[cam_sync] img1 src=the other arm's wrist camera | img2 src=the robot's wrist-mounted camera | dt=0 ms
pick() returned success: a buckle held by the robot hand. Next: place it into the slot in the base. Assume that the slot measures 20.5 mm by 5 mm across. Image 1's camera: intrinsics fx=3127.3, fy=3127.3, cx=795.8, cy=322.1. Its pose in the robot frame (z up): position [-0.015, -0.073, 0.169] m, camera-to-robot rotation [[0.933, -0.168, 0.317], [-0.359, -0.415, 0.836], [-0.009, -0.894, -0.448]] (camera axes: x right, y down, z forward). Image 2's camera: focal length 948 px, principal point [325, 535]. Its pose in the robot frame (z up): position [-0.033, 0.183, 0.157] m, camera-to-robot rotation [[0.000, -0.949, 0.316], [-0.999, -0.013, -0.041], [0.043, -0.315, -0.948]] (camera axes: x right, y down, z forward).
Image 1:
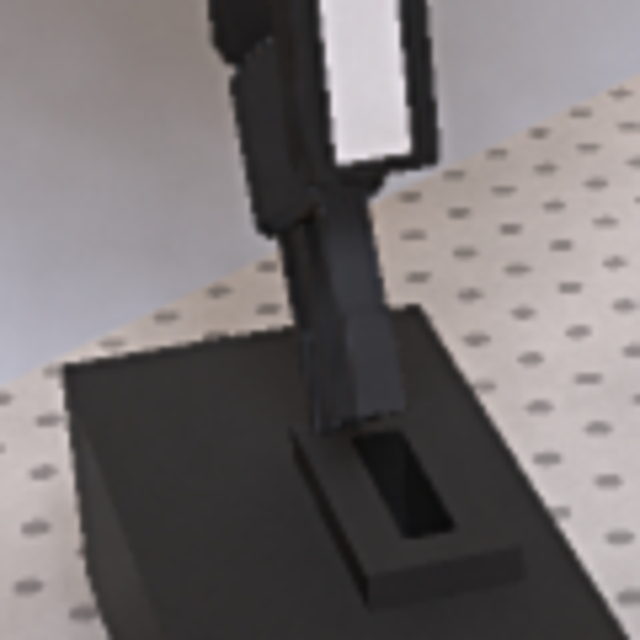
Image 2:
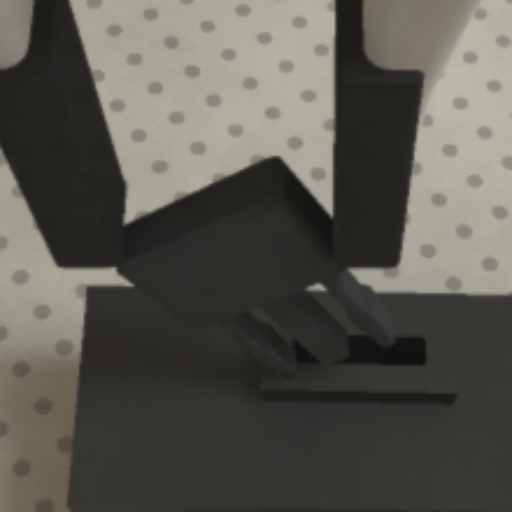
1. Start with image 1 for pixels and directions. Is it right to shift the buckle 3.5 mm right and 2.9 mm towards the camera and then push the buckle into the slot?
No. Swing the buckle's top 6° right and 31° towards the camera, pivoting on its tip. Twist it 4° clockwise, as seen from its top. Then make that move, and push it straight in.
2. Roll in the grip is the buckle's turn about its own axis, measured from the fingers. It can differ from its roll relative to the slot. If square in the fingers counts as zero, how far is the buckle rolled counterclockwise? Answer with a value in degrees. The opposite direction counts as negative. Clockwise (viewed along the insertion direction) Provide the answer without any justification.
4
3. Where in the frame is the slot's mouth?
[402, 482]
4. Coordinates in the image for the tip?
[358, 422]
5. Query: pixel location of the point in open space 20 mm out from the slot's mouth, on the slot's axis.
[387, 285]
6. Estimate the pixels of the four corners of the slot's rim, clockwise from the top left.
[348, 437], [400, 427], [459, 530], [404, 541]
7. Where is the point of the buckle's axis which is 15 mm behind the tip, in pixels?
[329, 261]
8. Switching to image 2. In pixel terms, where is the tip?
[337, 349]
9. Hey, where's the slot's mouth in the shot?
[359, 349]
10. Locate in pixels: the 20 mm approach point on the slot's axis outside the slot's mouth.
[370, 274]
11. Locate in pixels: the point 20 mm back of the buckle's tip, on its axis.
[263, 280]
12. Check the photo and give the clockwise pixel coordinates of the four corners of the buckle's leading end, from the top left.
[284, 354], [392, 316], [394, 343], [285, 381]
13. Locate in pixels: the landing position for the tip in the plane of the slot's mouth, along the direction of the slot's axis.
[335, 365]
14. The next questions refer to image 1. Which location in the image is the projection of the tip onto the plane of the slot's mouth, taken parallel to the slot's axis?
[362, 470]
